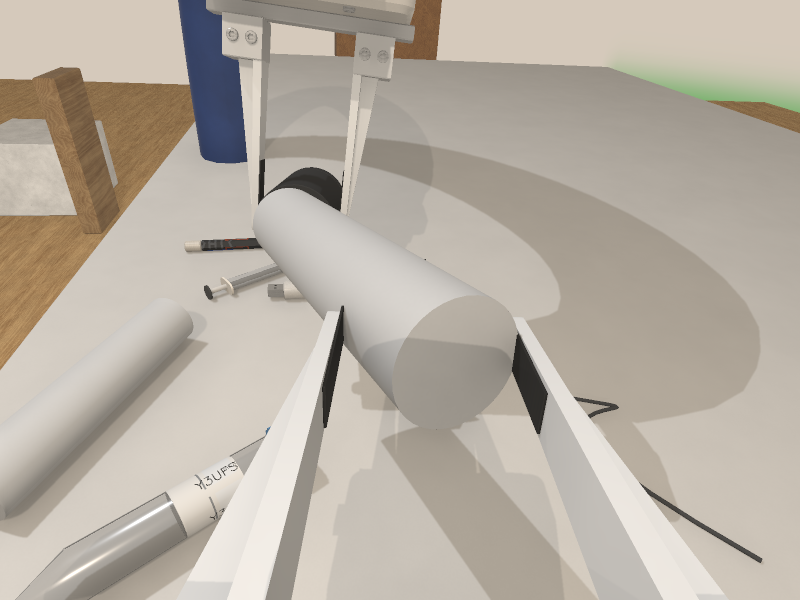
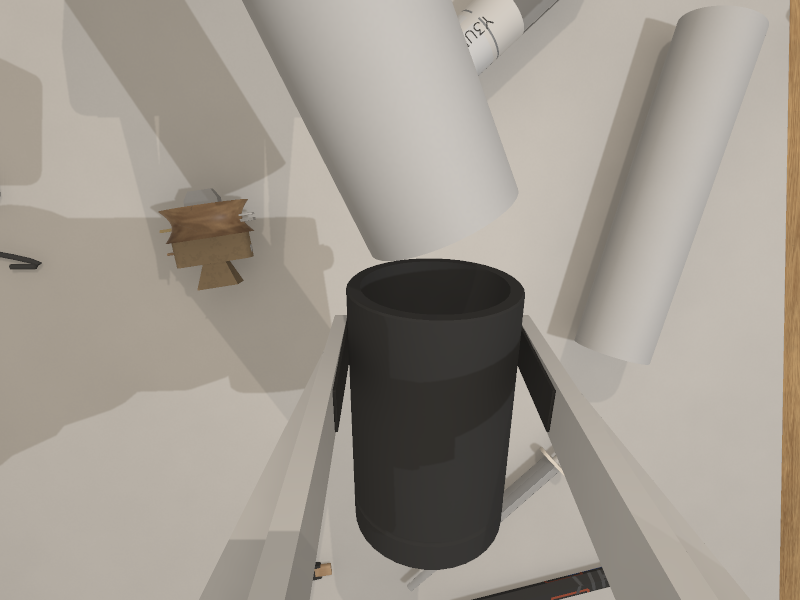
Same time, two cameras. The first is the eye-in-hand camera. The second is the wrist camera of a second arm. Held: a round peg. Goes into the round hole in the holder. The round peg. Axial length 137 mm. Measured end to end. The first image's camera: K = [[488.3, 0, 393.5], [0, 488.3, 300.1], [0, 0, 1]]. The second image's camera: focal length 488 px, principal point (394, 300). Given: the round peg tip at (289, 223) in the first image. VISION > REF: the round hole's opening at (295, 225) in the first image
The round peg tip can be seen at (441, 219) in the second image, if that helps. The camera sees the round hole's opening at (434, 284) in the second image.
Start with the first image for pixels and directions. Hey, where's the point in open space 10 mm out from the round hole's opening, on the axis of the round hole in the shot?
(292, 231)
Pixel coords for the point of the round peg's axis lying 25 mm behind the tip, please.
(305, 237)
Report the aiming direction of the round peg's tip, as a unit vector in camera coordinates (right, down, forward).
[-0.44, -0.35, 0.83]
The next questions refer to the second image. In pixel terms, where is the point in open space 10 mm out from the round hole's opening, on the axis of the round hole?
(435, 240)
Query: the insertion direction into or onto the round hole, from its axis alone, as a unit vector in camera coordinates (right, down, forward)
[0.00, 0.92, 0.38]
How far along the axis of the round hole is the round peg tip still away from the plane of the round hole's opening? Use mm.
16 mm
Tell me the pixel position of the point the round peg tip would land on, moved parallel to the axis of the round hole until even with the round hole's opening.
(438, 291)
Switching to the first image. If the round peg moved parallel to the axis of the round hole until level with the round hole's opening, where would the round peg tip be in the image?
(294, 216)
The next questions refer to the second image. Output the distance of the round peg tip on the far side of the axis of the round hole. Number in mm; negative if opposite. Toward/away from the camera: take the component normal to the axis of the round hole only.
-4
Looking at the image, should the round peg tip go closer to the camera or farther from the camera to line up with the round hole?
Farther
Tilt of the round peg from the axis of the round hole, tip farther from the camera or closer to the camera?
Farther
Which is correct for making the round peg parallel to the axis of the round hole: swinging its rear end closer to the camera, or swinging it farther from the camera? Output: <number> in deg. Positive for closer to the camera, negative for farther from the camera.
-5
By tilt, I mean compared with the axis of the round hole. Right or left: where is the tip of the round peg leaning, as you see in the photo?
right
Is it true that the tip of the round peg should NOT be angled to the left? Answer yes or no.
no
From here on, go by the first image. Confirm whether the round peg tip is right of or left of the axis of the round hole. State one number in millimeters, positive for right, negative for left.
0
